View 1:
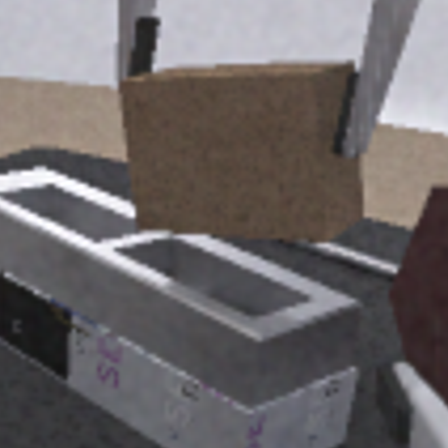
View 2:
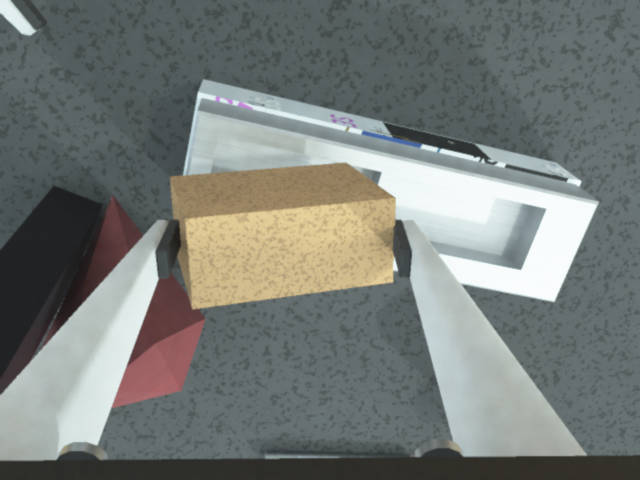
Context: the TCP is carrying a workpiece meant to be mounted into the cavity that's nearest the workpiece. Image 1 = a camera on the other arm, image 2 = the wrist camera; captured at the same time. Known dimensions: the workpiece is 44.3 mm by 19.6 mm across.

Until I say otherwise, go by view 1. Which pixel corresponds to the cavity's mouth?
(209, 273)
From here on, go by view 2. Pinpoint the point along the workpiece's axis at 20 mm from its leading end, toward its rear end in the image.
(281, 232)
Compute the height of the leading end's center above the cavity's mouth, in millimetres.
13.6
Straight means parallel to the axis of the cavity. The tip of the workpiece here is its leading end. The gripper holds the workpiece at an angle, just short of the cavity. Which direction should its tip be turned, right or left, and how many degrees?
Right, 12 degrees
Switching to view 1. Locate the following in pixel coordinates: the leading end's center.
(249, 223)
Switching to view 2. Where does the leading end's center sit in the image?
(262, 206)
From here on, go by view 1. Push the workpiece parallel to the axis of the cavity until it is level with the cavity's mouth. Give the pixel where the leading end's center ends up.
(241, 284)
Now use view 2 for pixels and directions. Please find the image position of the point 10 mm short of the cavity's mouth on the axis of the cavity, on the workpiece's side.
(295, 202)
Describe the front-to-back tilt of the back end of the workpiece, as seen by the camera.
Leaning toward the camera
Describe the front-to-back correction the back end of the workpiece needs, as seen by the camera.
Leaning away from the camera
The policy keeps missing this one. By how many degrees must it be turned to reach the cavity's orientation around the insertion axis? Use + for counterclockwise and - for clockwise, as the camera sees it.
-14°
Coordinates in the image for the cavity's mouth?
(293, 189)
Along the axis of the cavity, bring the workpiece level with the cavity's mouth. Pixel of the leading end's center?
(262, 188)
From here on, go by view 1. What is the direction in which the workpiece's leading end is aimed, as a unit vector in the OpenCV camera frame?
[0.11, 0.90, 0.41]
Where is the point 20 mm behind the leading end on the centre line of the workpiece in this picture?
(240, 130)
